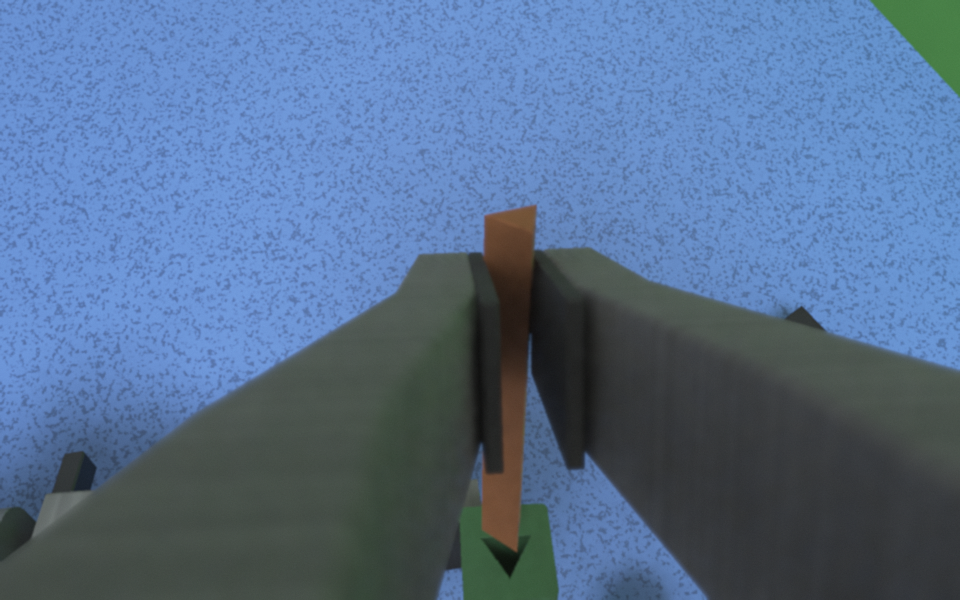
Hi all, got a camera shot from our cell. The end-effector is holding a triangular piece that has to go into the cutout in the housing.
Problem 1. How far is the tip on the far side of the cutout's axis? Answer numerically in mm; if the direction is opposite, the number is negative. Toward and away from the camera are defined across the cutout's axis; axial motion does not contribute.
0.3
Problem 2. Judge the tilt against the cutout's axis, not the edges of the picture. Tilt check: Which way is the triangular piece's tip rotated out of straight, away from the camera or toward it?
The tip is rotated 8° toward the camera.
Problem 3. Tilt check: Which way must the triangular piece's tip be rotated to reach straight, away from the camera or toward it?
The tip must be rotated 8° away from the camera.
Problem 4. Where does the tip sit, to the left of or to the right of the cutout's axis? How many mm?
0.4 mm left
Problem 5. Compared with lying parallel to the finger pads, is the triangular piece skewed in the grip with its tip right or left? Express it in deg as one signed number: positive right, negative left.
-1
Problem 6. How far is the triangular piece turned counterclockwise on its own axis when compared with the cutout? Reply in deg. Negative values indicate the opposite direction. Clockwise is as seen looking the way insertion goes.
19
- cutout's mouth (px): (507, 550)
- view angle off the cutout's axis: 28 degrees
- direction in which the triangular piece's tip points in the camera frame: [0.00, 0.82, 0.58]
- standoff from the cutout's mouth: 6.6 mm
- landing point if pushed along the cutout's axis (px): (505, 548)
